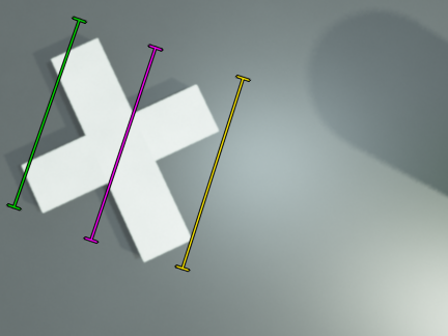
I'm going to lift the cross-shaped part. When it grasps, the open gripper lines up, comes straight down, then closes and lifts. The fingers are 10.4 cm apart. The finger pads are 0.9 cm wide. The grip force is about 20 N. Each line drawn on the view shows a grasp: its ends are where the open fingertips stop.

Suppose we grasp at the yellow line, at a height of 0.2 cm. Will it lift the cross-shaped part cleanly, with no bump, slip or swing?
No.
